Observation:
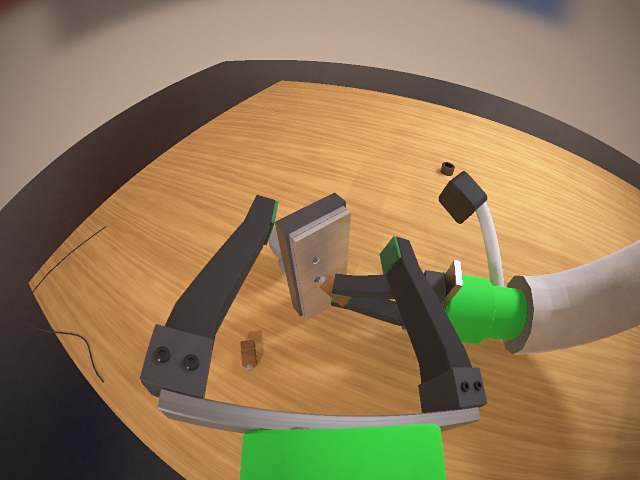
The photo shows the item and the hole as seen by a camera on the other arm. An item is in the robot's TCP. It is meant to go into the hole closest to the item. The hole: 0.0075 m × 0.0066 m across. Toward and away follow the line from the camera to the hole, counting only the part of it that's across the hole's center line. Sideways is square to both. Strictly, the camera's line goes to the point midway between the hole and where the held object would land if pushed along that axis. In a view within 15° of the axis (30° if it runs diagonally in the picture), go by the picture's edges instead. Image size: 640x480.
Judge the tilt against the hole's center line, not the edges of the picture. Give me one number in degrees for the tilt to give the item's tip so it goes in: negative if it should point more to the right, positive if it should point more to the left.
-8°

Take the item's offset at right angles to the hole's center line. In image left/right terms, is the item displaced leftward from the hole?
No

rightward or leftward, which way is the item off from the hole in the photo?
rightward

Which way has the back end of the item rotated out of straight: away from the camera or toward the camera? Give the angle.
Away from the camera, 10°

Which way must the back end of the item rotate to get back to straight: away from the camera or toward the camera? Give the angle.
Toward the camera, 10°

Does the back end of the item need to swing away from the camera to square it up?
No
